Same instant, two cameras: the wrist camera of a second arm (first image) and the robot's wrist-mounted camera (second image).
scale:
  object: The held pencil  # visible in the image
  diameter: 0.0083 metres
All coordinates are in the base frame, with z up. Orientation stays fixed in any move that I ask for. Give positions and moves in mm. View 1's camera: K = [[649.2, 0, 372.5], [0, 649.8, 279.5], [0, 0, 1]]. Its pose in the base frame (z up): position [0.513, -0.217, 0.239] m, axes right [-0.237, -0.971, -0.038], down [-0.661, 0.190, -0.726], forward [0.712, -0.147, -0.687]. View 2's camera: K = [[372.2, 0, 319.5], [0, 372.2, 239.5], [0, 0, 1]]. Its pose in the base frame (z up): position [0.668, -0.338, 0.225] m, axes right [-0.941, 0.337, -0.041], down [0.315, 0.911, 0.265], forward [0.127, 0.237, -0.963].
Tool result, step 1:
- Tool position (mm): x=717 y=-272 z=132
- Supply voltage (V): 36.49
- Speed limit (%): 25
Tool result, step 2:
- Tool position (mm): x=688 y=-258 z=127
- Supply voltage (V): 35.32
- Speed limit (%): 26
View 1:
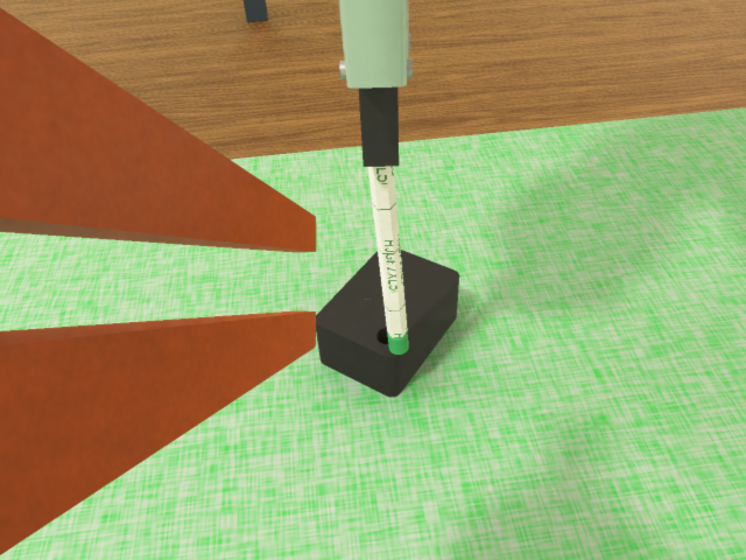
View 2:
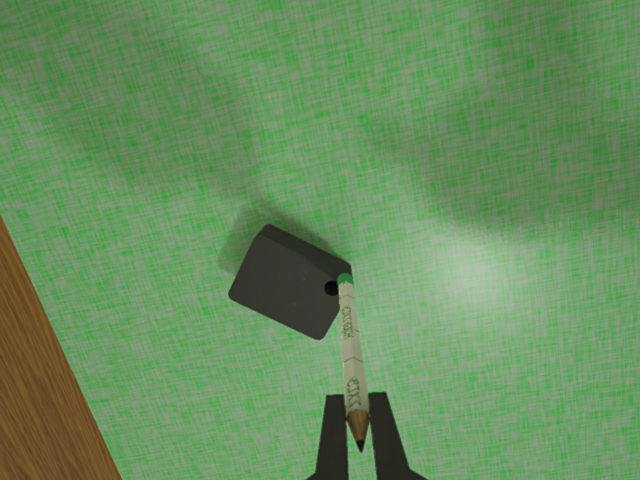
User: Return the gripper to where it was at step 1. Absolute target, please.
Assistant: x=717 y=-272 z=132
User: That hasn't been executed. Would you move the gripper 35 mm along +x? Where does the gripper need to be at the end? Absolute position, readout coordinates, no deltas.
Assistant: x=723 y=-258 z=127
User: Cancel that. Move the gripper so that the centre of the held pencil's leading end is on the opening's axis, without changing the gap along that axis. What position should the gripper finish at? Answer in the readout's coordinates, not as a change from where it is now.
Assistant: x=697 y=-255 z=127
